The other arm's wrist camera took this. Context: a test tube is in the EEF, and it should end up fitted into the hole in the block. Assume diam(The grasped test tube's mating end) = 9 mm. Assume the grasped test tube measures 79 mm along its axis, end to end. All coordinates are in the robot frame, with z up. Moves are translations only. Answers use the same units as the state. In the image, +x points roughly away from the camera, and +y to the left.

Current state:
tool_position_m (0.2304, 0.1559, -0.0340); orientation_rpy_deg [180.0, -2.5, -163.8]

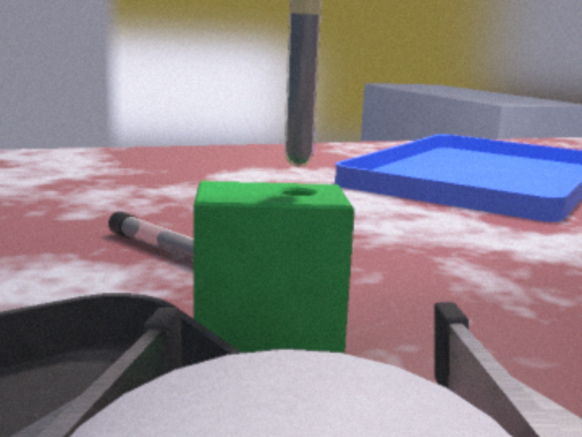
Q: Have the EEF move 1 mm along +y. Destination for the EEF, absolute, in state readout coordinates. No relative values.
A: (0.2304, 0.1569, -0.0340)
